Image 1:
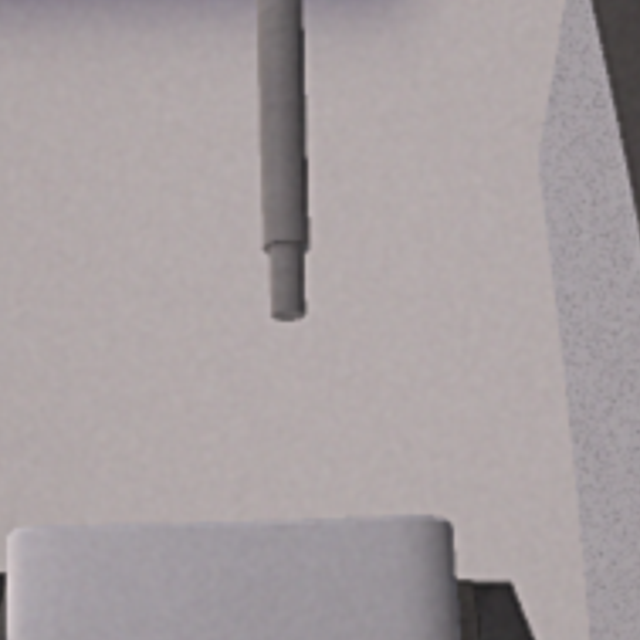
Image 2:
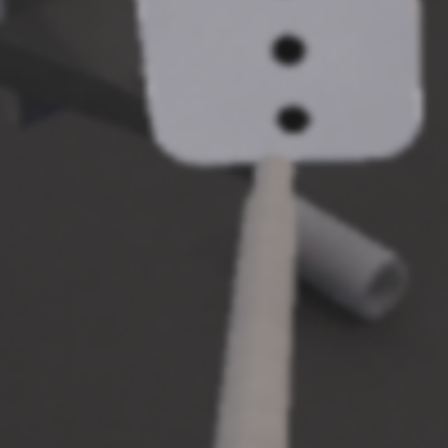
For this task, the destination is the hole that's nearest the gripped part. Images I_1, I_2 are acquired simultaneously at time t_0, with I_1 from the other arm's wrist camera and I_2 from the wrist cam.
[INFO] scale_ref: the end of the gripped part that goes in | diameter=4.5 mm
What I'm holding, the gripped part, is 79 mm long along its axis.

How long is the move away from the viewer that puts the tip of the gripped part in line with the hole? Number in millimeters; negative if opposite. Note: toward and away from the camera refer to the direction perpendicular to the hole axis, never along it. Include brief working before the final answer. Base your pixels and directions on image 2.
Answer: Image 2: tip at [274, 168], hole at [288, 50]
Image 1: tip at [288, 316], hole at [283, 543]
Let g be the gap along the axis, d the offset away from image 2's camera, and s the offset to the right in image 2
s ≈ -0.4 mm
In image 2 it looks 14.8 mm out along the axis: 0.46 g + 0.89 d = 14.8
In image 1 it looks 28.7 mm out along the axis: 0.99 g + 0.02 d - 0.12 s = 28.7
Solving: g = 28.9 mm, d = 1.7 mm
Final answer: -1.7
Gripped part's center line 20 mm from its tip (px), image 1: [284, 174]
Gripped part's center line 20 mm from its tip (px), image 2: [266, 261]
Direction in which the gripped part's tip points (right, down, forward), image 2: [-0.02, -0.46, 0.89]
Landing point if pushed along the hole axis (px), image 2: [284, 60]
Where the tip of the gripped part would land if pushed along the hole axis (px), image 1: [296, 542]
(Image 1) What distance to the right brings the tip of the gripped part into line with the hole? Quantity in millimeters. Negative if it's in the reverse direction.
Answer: -1.6
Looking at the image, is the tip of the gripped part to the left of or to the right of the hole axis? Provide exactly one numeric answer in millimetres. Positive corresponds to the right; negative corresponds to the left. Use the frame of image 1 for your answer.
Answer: 1.6
